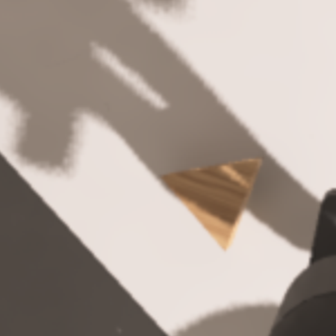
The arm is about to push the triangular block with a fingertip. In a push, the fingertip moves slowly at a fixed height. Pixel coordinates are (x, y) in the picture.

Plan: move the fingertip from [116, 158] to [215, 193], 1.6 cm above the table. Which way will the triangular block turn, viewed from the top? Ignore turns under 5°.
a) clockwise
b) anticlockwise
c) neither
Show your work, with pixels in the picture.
In the picture, it goes mostly right.
The center of mass is at [218, 193].
The push's line passes through the center of mass.
Pushing right, through the center of mass, slides it with almost no turn.
Answer: c
